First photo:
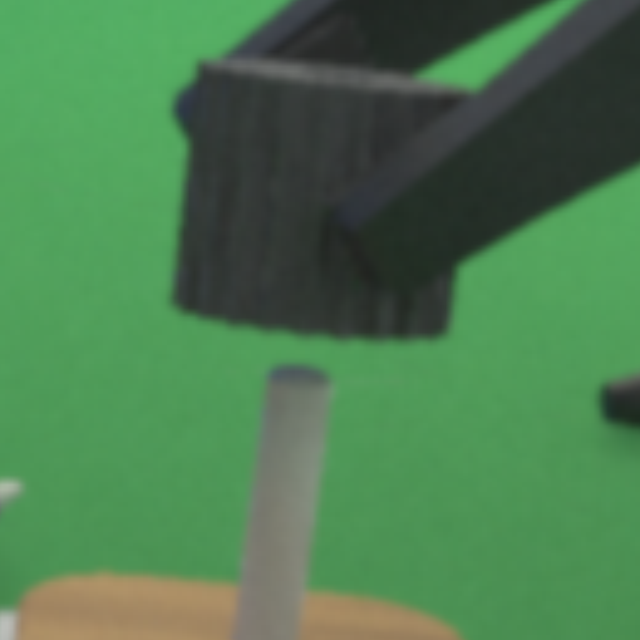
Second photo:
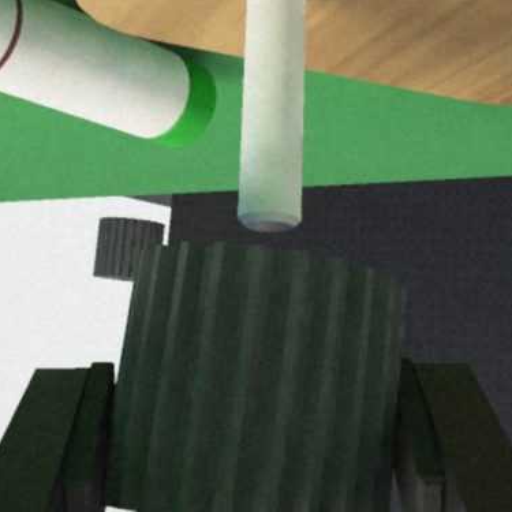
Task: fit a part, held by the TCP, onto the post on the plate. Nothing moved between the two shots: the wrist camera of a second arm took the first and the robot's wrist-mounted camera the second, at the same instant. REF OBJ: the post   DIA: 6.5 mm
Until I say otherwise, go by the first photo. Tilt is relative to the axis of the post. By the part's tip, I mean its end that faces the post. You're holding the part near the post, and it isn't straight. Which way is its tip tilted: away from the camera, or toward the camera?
toward
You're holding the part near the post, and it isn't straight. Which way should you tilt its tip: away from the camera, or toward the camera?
away
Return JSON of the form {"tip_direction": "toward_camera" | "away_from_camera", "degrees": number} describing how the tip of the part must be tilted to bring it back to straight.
{"tip_direction": "away_from_camera", "degrees": 5}
